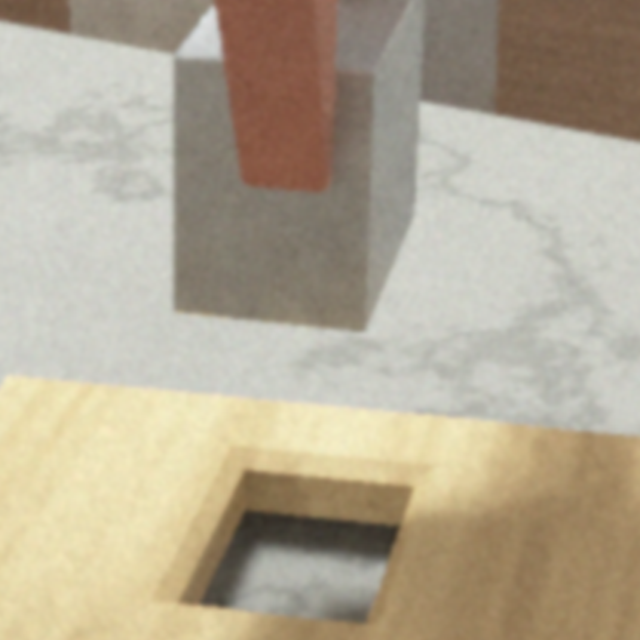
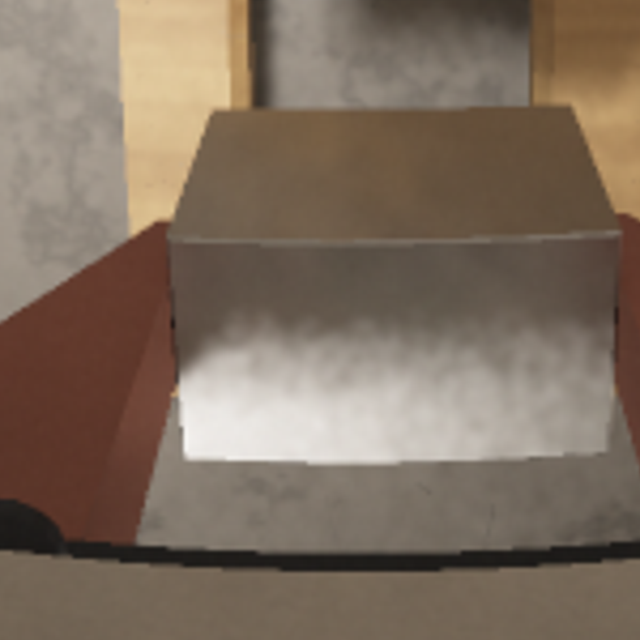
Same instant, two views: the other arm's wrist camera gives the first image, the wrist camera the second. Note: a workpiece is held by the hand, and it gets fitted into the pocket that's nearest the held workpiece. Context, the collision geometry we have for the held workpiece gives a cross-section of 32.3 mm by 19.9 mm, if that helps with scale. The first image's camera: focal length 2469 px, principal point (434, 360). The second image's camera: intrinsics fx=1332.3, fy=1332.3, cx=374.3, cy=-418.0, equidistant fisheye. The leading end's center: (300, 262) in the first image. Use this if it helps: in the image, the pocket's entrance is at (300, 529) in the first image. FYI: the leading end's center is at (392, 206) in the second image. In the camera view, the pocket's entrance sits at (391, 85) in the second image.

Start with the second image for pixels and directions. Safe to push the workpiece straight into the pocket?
Yes. It's lined up and straight, so slide it straight in.
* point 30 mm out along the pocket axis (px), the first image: (300, 285)
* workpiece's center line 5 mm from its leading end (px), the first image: (301, 219)
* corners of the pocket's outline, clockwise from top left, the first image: (244, 454), (415, 471), (363, 614), (173, 593)
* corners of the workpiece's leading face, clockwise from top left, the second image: (212, 107), (570, 102), (565, 293), (222, 297)
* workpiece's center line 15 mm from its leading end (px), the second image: (394, 280)
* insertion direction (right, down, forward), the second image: [0.01, 0.02, 1.00]
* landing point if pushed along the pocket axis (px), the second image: (391, 85)
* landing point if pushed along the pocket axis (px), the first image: (300, 529)
